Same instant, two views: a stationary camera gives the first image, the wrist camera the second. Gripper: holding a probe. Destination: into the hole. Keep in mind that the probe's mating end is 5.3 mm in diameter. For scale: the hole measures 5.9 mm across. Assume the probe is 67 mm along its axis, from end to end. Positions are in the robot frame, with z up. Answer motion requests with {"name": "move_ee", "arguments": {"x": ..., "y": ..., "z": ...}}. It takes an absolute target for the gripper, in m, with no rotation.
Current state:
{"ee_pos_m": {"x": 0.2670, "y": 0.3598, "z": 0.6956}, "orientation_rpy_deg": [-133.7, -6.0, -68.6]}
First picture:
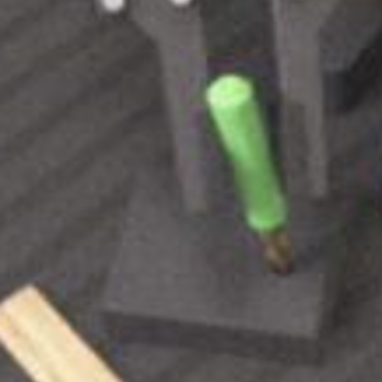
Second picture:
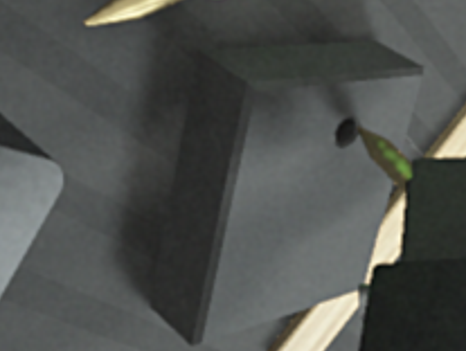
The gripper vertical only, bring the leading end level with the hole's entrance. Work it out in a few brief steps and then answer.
Now at {"x": 0.2670, "y": 0.3598, "z": 0.6956}
Move by {"x": 0.0000, "y": 0.0000, "z": -0.0002}
x: 0.2670 + 0.0000 = 0.2670
y: 0.3598 + 0.0000 = 0.3598
z: 0.6956 - 0.0002 = 0.6954
Final answer: {"name": "move_ee", "arguments": {"x": 0.2670, "y": 0.3598, "z": 0.6954}}
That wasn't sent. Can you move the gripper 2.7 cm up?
{"name": "move_ee", "arguments": {"x": 0.2670, "y": 0.3598, "z": 0.7226}}
